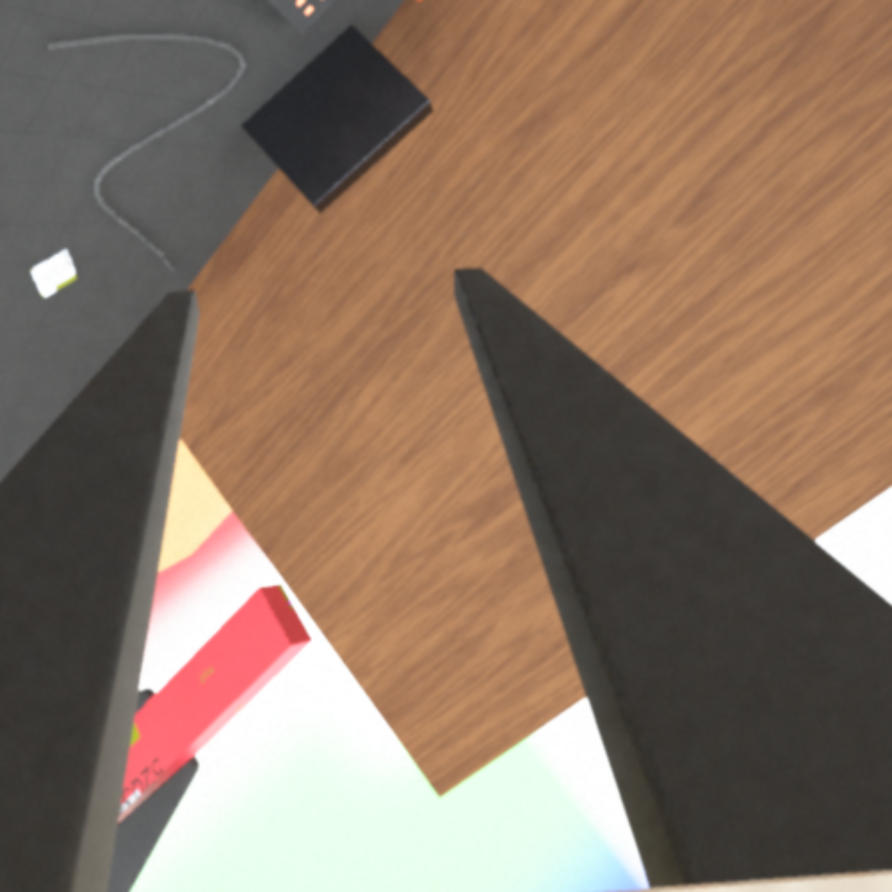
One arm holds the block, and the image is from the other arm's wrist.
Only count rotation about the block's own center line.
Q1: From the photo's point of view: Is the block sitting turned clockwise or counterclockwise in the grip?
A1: Clockwise

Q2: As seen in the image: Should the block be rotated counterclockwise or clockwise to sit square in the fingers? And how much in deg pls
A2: Counterclockwise, 14 deg

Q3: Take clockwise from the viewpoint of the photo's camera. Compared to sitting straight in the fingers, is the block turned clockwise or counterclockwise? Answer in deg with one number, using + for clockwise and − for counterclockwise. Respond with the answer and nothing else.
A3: 14

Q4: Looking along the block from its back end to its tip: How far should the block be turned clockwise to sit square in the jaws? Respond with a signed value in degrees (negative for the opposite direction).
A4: 14
